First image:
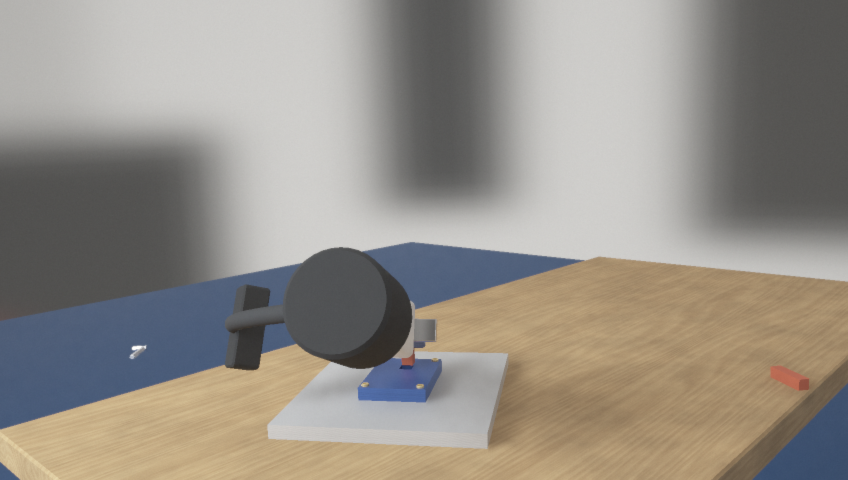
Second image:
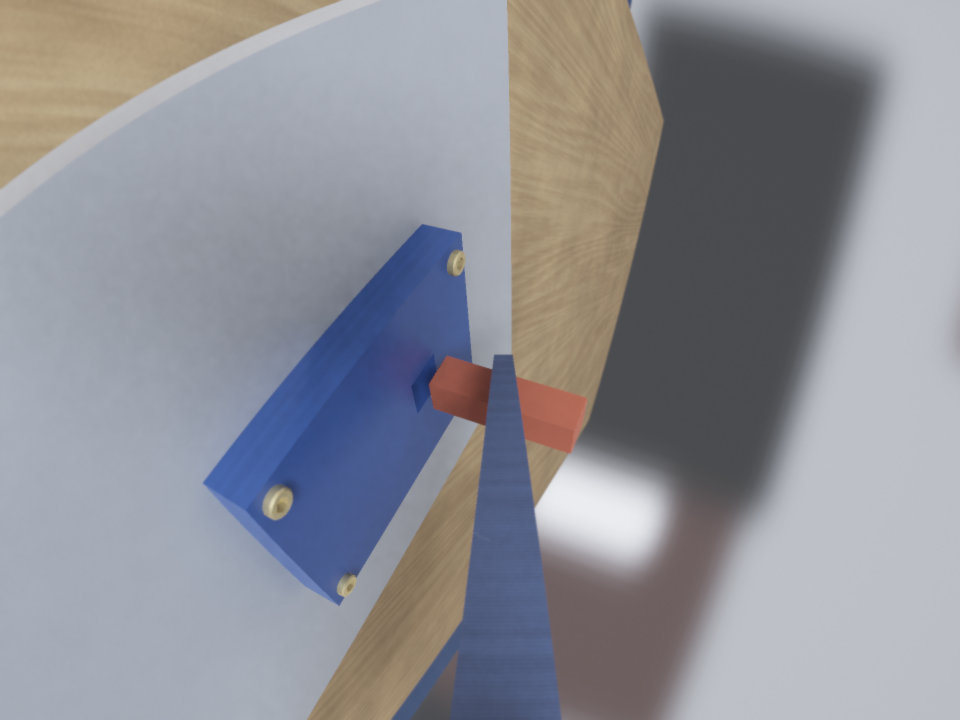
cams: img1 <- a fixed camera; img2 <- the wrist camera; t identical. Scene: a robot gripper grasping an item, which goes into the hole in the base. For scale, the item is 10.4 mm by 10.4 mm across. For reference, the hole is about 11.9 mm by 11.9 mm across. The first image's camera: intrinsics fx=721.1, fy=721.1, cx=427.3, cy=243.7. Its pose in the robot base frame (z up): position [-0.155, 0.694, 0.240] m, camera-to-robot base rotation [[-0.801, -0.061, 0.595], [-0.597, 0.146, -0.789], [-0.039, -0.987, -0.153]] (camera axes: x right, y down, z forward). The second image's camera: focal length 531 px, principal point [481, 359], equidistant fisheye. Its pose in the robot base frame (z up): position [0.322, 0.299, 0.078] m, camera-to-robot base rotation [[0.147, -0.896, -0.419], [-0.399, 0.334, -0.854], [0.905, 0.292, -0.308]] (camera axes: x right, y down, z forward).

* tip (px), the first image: [408, 363]
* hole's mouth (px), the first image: [406, 367]
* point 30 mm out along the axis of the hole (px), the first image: [405, 336]
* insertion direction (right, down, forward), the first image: [0.04, 0.99, 0.15]
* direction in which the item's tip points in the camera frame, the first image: [0.04, 0.99, 0.13]
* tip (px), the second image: [439, 382]
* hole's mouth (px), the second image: [425, 384]
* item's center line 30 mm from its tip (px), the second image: [546, 416]
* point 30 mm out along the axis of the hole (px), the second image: [532, 421]
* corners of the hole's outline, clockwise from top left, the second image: [433, 353], [438, 382], [417, 414], [411, 386]
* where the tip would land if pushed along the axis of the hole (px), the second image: [431, 379]
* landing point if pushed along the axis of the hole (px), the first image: [408, 366]

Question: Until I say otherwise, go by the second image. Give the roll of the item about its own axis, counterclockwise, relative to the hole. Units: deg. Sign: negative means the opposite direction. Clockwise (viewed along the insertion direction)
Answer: 0

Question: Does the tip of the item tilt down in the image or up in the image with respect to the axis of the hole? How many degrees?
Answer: down, 1 deg

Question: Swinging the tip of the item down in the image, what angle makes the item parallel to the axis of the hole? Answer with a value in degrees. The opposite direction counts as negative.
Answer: -1

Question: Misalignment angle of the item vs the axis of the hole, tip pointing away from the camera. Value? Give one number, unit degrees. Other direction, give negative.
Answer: -1

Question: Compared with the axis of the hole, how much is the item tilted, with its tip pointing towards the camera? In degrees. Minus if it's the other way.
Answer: +1

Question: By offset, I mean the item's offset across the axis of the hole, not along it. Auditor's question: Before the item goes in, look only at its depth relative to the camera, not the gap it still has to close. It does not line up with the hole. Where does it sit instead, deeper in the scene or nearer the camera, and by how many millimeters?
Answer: Deeper in the scene, 2.9 mm

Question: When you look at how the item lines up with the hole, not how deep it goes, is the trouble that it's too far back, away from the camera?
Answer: Yes

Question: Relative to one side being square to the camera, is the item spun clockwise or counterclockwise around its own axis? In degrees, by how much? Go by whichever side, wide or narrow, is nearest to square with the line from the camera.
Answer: clockwise, 35 deg
